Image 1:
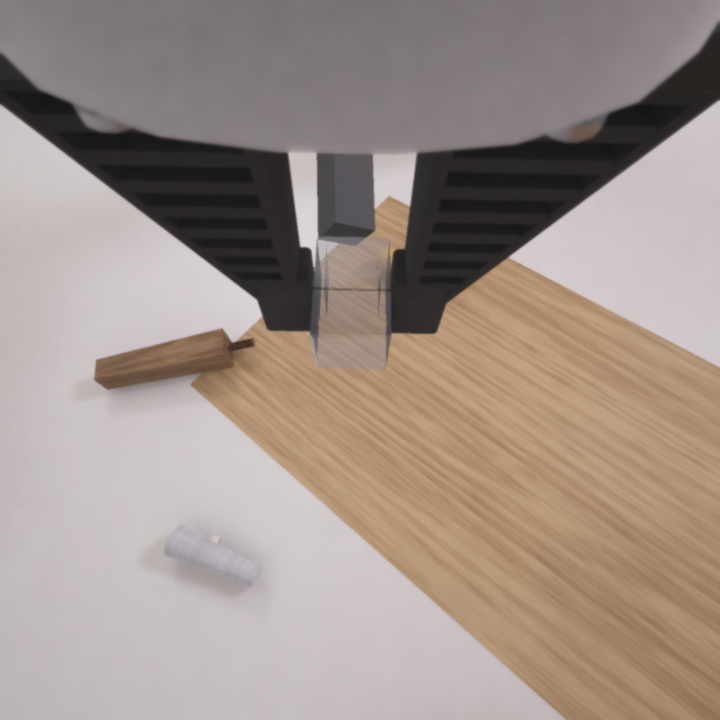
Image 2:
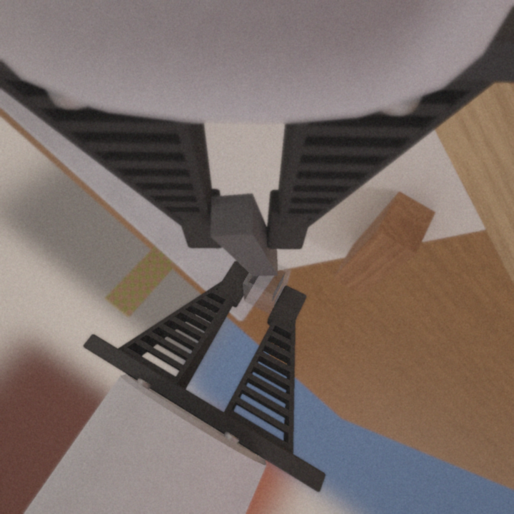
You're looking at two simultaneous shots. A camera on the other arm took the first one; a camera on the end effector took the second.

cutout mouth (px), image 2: (267, 276)

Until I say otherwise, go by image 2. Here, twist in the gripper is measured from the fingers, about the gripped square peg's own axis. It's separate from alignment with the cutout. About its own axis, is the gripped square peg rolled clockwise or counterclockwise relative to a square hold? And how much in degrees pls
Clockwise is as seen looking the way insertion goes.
counterclockwise, 1°

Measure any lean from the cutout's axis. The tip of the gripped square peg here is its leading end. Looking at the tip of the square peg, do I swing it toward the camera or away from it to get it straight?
Toward
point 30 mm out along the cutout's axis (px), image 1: (356, 164)

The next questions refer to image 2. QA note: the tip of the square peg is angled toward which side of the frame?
Right

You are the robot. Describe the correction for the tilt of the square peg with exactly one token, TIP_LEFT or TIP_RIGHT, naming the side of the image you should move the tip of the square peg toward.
TIP_LEFT
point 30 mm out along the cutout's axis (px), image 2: (270, 242)
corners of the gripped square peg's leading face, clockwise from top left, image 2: (252, 251), (277, 250), (277, 275), (252, 276)

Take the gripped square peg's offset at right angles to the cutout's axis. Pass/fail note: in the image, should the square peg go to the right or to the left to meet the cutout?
To the right

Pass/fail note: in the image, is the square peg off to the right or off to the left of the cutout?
Off to the left
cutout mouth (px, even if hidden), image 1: (353, 259)
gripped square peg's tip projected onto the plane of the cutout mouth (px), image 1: (345, 263)
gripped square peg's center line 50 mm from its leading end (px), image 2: (238, 224)
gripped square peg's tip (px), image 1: (346, 235)
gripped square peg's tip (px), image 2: (265, 263)

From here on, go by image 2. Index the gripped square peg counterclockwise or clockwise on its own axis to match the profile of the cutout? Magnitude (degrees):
clockwise, 27°
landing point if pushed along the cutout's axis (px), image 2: (264, 271)

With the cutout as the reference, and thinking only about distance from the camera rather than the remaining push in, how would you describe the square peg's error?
Further from the camera than the target

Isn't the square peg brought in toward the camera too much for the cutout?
No
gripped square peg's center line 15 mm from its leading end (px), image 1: (344, 176)

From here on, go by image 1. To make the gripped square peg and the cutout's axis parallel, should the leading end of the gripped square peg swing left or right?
left

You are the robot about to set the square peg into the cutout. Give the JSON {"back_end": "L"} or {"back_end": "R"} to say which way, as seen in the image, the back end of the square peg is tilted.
{"back_end": "L"}

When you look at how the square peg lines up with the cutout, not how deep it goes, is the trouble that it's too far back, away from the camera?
Yes
